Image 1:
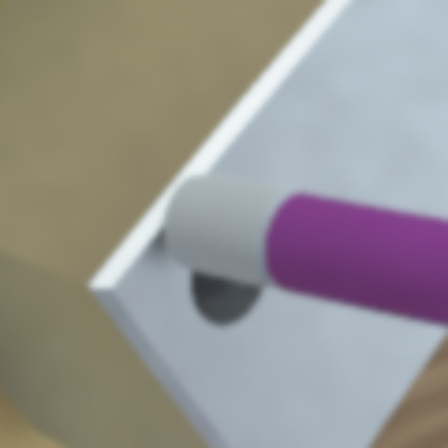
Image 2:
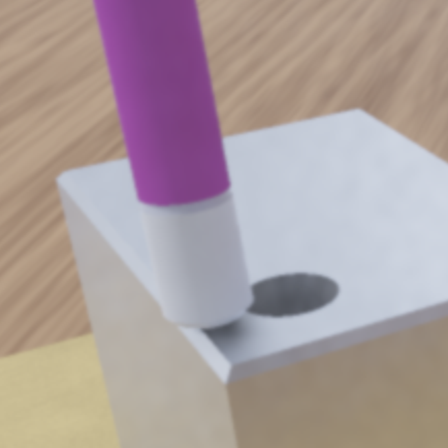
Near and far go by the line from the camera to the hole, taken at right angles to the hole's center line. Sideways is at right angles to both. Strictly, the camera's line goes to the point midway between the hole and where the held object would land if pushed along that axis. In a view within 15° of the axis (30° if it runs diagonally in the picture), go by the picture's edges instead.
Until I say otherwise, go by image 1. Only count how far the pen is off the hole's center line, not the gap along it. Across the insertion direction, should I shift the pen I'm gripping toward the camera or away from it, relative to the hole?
I should shift it away from the camera.

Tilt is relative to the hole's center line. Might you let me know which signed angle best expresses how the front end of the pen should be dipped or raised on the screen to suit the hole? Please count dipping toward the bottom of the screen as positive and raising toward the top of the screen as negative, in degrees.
-4°

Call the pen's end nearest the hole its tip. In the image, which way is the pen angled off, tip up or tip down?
Tip down

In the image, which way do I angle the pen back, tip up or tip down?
Tip up

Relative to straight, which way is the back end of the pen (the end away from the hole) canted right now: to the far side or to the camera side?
Far side

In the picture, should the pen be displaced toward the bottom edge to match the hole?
Yes
